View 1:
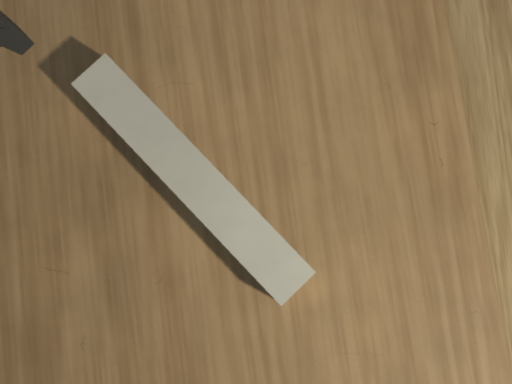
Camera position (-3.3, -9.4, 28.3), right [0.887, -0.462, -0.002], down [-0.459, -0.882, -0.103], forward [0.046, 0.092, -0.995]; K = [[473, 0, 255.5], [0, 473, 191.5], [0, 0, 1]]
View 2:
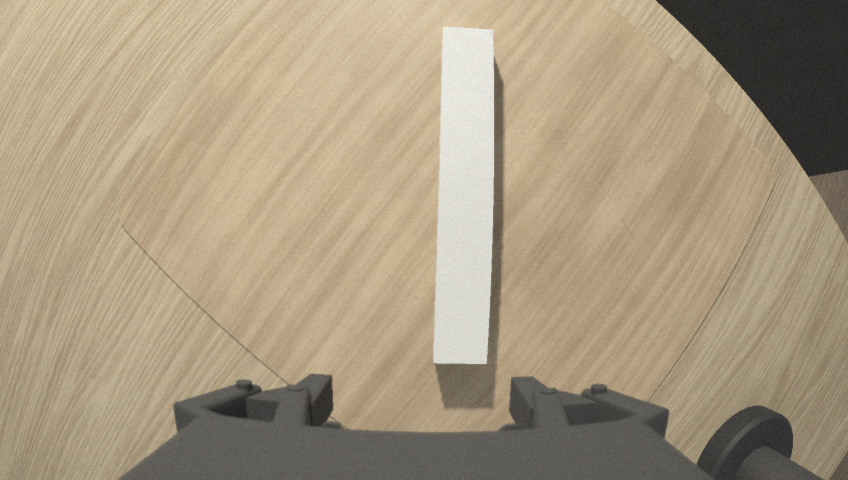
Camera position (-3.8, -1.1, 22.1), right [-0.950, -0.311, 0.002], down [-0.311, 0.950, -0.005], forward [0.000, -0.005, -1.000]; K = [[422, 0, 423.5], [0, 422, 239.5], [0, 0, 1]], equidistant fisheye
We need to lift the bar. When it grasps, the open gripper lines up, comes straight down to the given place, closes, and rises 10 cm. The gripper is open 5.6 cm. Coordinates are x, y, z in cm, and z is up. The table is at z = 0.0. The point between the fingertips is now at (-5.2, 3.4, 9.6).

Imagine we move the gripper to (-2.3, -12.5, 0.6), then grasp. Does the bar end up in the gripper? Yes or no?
Yes

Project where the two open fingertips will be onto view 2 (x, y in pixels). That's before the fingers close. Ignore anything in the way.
(411, 38) and (511, 42)
